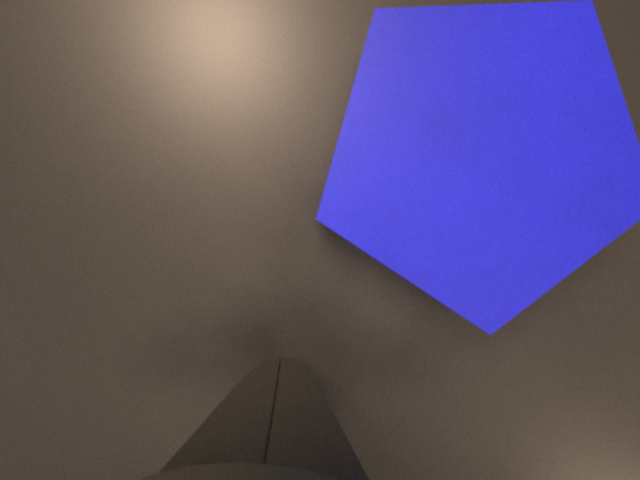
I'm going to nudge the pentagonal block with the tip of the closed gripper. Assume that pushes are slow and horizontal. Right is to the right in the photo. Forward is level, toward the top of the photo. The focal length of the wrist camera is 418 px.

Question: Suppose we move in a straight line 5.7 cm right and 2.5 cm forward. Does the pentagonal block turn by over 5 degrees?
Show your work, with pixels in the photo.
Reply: The push goes from [281, 364] to [470, 282].
In the photo, it goes mostly right.
The center of mass is at [468, 162]. Projected to the push's height, it's at [458, 166].
The push's line passes below the center of mass.
Pushing right, below the center of mass, turns it counterclockwise.
Answer: Yes.
